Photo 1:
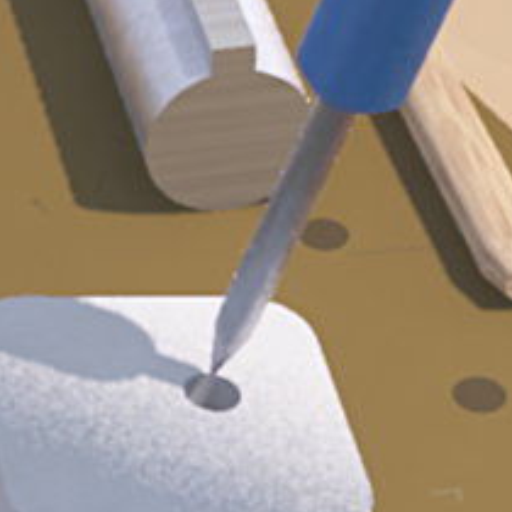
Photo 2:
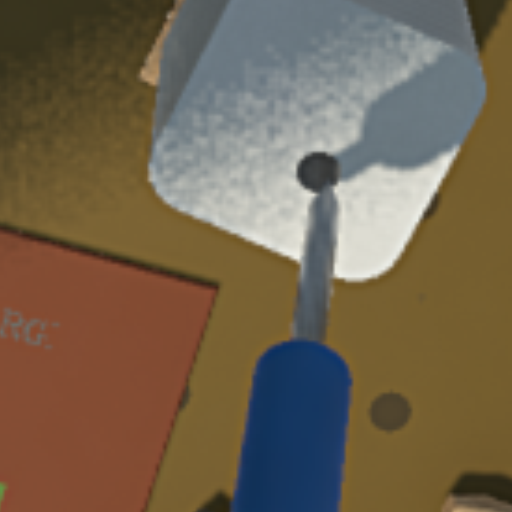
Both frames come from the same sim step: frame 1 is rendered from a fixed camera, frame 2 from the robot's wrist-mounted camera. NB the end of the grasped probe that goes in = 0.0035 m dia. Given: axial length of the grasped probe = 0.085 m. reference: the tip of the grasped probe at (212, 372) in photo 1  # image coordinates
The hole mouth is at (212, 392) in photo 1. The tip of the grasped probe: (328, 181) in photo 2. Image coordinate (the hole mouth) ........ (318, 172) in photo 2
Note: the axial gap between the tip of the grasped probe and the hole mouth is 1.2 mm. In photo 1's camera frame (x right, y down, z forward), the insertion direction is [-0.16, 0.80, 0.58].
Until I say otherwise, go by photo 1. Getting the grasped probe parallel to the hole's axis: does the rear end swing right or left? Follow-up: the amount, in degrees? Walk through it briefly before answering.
Tip at (212, 372)
30 mm back along its center line: (344, 91)
If it were straight, that would be at (280, 76)
The difference has a component of 65.6 px right
At about 12.92 px/mm, that's 65.6 / 12.92 = 5.1 mm
Its rear end leans asin(5.1 / 30) = 10° that way, so its tip points left
=> left, 10 degrees
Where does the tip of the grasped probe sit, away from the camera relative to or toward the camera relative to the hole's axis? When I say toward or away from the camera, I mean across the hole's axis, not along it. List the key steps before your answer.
Photo 1: tip at (212, 372), hole at (212, 392)
Photo 2: tip at (328, 181), hole at (318, 172)
Let g be the gap along the axis, d the offset away from photo 1's camera, and s the offset to the right in photo 1
s ≈ -0.4 mm
In photo 1 it looks 1.6 mm out along the axis: 0.78 g + 0.63 d = 1.6
In photo 2 it looks 1.0 mm across the axis (right is positive): 0.64 d - 0.76 s = 1.0
Solving: g = 1.2 mm, d = 1.1 mm
=> away
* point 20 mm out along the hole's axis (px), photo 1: (256, 200)
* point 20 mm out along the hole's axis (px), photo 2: (324, 266)
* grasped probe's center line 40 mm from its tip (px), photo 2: (294, 440)
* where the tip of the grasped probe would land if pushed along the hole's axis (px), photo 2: (327, 176)
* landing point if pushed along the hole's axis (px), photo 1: (209, 383)
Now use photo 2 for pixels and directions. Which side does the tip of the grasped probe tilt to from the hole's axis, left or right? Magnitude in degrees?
right, 7 degrees
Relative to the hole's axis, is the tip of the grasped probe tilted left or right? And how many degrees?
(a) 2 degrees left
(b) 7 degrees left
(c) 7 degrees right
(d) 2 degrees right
c
